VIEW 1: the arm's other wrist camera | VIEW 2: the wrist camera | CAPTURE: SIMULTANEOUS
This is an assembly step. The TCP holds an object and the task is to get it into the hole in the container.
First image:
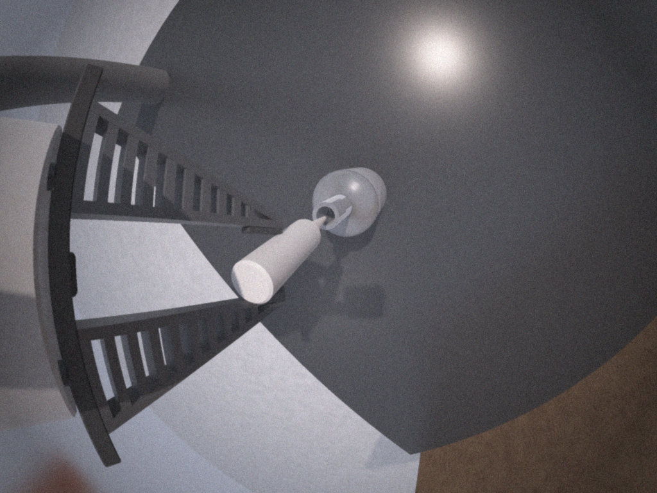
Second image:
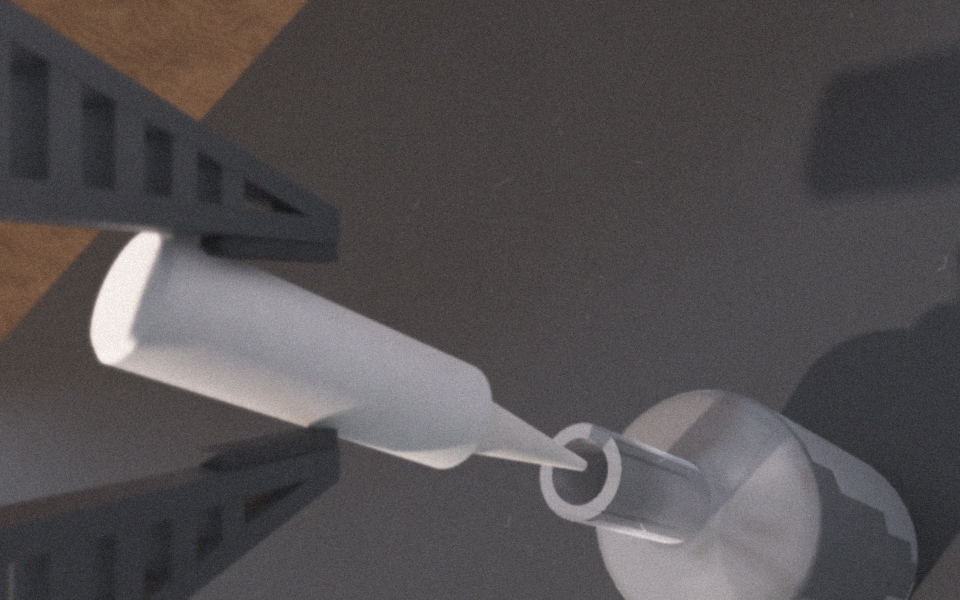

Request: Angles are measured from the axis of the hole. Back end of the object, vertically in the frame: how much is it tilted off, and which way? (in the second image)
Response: 2°, up
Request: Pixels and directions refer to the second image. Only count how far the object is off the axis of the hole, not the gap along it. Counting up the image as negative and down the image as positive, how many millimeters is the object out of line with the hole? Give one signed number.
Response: -1.2 mm
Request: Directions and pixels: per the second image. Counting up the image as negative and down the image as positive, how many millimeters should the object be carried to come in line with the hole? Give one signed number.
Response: +1.2 mm
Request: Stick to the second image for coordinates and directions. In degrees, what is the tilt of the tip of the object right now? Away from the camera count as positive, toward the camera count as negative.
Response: -2°
